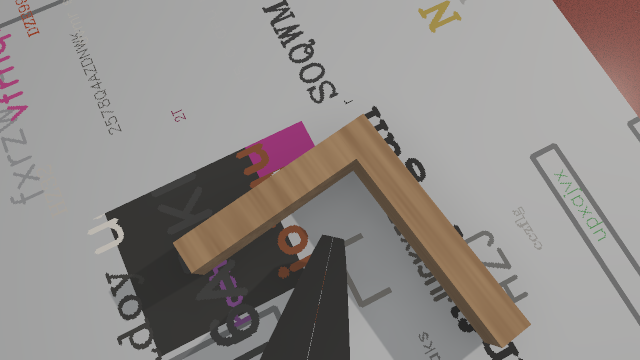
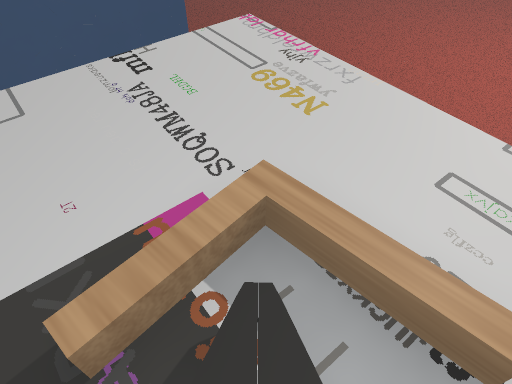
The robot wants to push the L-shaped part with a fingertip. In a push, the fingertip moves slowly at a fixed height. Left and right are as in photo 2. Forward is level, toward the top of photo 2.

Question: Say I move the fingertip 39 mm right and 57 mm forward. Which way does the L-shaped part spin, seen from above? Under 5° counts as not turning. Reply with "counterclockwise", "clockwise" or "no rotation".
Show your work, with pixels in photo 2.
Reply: The push goes from (258, 292) to (323, 202).
In photo 2, it goes mostly up.
The center of mass is at (280, 259).
The push's line passes through the center of mass.
Pushing up, through the center of mass, slides it with almost no turn.
Answer: no rotation

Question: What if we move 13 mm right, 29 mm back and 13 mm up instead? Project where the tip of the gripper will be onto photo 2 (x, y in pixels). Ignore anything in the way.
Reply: (291, 344)

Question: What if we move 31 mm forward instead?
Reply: (257, 239)
